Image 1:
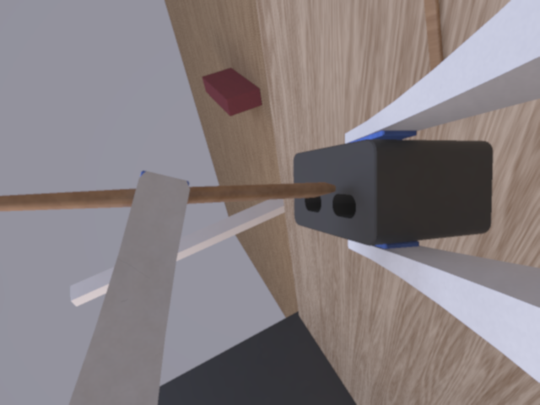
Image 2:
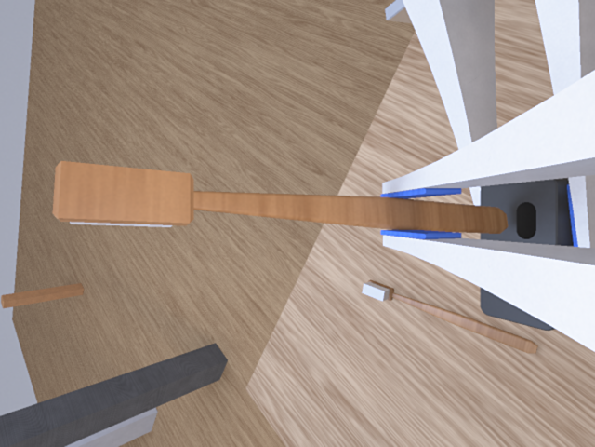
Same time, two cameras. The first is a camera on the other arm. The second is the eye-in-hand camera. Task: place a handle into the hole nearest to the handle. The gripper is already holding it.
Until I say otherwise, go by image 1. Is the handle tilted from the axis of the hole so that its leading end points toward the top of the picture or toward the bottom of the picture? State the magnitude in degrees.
0°
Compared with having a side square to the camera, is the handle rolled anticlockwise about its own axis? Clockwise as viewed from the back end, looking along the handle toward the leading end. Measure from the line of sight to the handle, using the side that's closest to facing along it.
yes
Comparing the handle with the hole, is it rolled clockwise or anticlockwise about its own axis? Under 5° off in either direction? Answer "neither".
anticlockwise
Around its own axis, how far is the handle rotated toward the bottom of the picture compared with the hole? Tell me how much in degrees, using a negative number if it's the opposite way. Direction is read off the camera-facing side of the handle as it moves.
-10
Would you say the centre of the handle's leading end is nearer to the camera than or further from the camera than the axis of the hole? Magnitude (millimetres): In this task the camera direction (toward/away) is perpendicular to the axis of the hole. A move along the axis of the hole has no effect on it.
nearer, 0.3 mm
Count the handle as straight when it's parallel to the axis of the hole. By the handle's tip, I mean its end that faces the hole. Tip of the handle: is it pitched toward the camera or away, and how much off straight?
Away, 3°
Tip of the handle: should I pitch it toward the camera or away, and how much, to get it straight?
Toward, 3°
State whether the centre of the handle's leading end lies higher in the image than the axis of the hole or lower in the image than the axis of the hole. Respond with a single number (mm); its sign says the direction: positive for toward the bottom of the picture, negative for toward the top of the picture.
-4.9
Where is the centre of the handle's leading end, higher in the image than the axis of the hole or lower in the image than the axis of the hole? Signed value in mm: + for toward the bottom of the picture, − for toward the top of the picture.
-4.9
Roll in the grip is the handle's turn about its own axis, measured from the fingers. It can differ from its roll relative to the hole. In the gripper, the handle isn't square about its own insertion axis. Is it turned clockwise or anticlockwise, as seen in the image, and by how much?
anticlockwise, 10°
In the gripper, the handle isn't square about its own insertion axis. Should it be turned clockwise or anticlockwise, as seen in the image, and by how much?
clockwise, 10°
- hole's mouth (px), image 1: [343, 205]
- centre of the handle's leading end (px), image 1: [330, 189]
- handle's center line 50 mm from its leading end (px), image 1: [146, 197]
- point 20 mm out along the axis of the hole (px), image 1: [279, 209]
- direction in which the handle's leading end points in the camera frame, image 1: [0.92, -0.05, 0.38]
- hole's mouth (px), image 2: [526, 220]
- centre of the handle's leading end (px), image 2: [504, 220]
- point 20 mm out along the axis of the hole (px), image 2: [488, 221]
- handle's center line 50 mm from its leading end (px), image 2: [395, 213]
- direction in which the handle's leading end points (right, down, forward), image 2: [0.89, 0.04, 0.45]
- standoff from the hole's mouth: 4.3 mm
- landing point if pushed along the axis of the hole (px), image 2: [512, 220]
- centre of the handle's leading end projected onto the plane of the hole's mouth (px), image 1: [343, 189]
